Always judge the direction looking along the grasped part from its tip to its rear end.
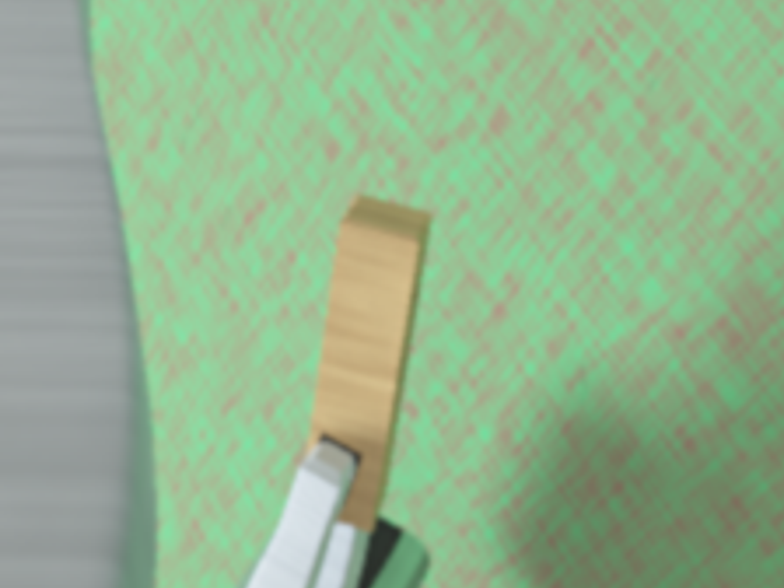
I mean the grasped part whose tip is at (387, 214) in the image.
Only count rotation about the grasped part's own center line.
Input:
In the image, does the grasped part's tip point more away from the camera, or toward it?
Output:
Toward
